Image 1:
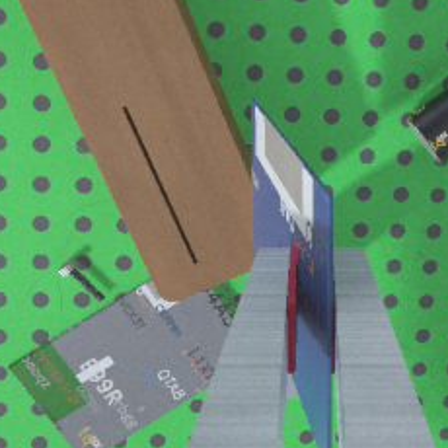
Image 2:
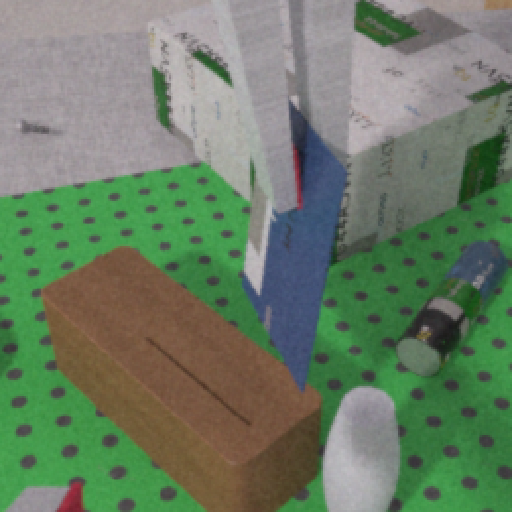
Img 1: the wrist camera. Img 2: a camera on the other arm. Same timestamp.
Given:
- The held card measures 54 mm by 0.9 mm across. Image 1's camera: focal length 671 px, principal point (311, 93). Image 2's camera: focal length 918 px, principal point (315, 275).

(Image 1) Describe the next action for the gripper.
Tilt the held card's rear end 6° left, pivoting on its tip. Twist it 21° counterclockwise, as seen from its rear end. Move the held card 28 mm left and 4 mm farther from the camera. Then push it straight in.
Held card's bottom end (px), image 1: (254, 186)
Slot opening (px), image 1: (161, 187)
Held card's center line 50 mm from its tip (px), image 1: (288, 256)
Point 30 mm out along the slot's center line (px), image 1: (151, 222)
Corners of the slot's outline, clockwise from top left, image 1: (123, 110), (127, 108), (196, 260), (192, 261)
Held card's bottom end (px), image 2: (271, 336)
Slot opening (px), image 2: (196, 379)
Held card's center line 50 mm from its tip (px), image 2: (289, 220)
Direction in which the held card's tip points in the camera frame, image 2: [-0.14, 0.76, 0.64]
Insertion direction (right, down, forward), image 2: [-0.04, 0.75, 0.66]
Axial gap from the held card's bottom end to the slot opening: 8 mm
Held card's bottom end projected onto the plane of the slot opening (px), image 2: (271, 353)
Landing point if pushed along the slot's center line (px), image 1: (252, 178)
